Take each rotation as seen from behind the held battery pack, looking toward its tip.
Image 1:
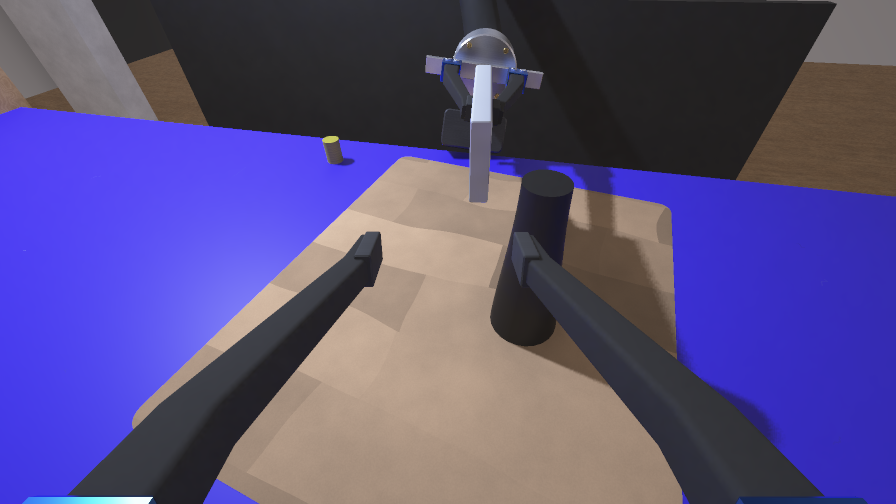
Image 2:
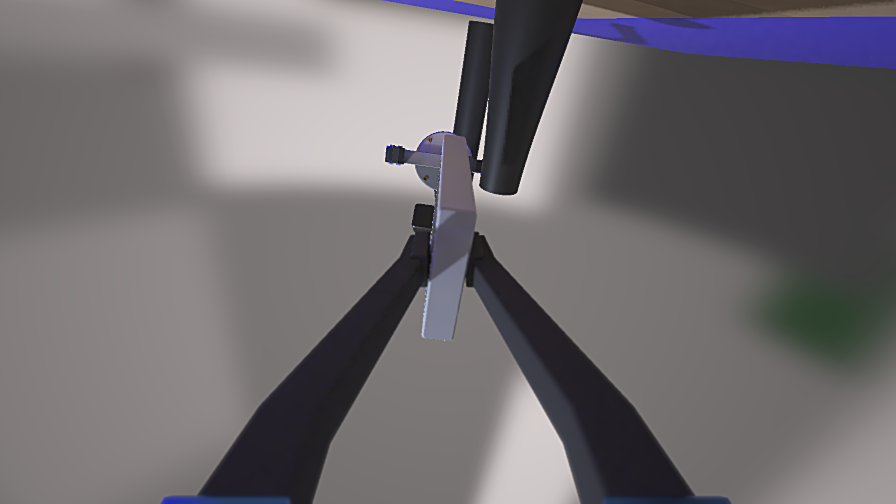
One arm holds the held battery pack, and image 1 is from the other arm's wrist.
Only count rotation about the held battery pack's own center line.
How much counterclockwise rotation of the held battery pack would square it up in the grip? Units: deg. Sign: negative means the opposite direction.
8
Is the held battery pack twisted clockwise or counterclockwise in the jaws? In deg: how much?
Clockwise, 8°
